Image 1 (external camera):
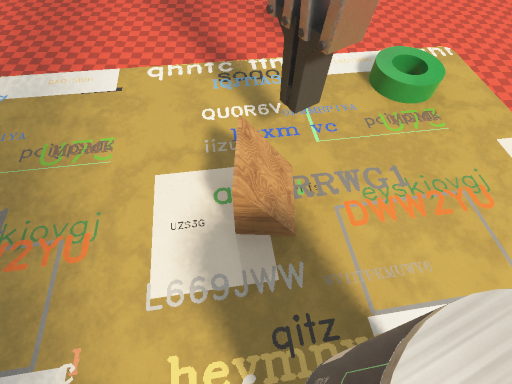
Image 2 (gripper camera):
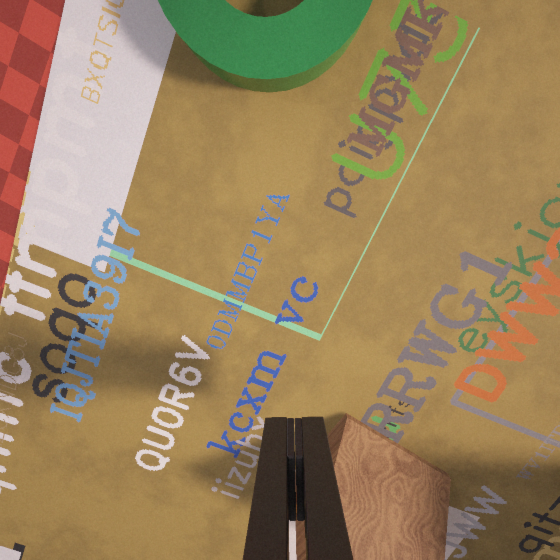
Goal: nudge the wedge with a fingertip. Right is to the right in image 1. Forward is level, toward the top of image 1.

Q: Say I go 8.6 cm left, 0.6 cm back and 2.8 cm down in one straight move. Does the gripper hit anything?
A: No
